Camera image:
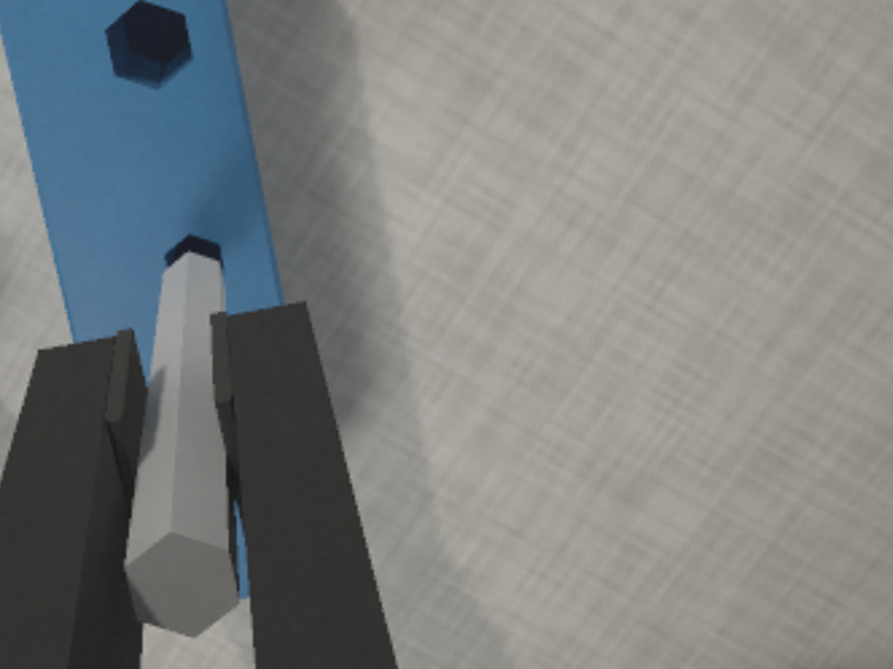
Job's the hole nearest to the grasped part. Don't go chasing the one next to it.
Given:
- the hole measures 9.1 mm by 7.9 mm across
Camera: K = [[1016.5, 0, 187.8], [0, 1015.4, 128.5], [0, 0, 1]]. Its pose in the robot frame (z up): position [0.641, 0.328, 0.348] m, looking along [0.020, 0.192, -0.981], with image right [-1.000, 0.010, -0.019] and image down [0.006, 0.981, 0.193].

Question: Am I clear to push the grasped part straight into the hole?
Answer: Yes. It's lined up and straight, so slide it straight in.
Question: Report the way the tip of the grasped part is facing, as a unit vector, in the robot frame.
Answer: [0.00, 0.00, -1.00]
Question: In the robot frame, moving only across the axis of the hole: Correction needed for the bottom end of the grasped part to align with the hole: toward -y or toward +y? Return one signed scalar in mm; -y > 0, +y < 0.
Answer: 0.0
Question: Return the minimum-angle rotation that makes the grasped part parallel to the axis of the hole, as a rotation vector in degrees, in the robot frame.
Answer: [0, 0, 0]
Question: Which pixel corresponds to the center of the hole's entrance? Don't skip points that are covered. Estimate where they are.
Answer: [195, 265]
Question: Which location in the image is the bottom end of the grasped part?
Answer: [194, 282]
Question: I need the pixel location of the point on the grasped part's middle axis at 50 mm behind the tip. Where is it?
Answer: [186, 479]
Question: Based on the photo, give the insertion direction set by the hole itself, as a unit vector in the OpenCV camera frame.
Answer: [0.02, -0.19, 0.98]
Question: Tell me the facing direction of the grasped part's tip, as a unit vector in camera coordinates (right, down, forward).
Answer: [0.02, -0.19, 0.98]
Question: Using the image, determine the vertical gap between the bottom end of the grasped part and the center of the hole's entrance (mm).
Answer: 7.2 mm
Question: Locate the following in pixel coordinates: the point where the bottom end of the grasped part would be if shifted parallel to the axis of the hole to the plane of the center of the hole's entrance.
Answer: [195, 265]
